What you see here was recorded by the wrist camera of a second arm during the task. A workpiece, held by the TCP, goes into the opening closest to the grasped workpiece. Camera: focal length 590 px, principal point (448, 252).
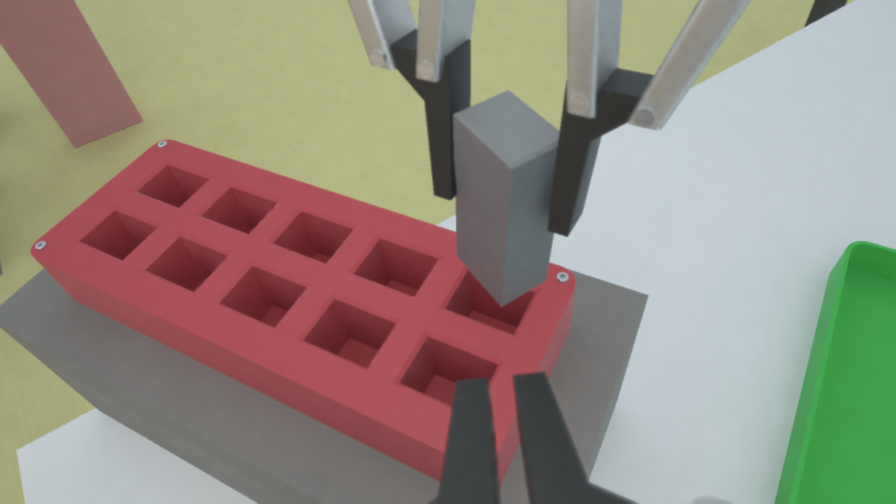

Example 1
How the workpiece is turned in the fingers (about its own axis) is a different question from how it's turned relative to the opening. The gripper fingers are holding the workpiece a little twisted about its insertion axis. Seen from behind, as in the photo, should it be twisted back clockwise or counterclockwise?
Counterclockwise
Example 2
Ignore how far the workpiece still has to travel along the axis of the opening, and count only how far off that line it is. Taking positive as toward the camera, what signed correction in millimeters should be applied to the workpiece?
+1 mm
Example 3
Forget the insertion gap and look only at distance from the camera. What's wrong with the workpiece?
Too far from the camera.
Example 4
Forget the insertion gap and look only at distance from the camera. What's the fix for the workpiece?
Move it toward the camera.
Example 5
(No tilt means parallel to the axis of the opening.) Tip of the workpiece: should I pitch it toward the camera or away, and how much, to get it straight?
Toward, 2°
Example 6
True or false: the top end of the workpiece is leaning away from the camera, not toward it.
False
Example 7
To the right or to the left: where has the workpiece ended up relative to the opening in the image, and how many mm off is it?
To the right, 4 mm
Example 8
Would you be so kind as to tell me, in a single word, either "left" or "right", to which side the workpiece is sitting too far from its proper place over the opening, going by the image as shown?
right
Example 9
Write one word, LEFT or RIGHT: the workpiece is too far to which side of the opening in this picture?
RIGHT
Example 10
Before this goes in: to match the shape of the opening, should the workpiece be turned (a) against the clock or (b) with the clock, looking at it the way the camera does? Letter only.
a
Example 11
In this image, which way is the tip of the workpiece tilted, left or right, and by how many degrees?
Left, 3 degrees
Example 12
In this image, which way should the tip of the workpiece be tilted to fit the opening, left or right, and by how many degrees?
Right, 3 degrees
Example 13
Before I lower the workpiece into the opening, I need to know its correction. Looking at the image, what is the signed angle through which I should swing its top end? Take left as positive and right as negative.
3°
